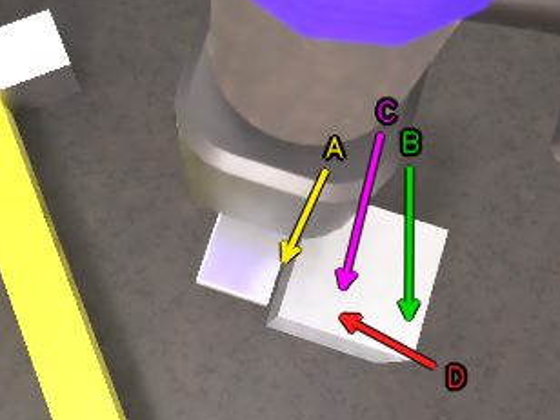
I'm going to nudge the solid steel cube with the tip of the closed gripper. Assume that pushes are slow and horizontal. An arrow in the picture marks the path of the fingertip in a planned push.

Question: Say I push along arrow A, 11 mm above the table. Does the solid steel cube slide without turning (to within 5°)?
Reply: No

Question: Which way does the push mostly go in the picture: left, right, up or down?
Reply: down

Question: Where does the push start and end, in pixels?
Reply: From (325, 171) to (284, 259)
